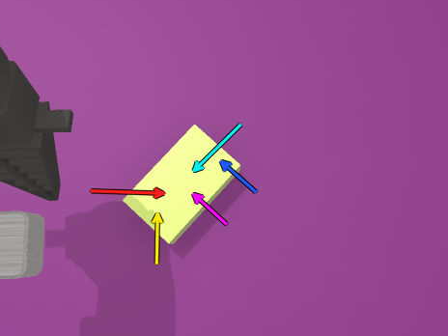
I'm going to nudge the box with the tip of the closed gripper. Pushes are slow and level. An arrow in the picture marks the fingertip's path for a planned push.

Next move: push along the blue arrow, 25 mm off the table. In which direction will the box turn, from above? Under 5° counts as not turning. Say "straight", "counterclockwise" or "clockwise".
counterclockwise
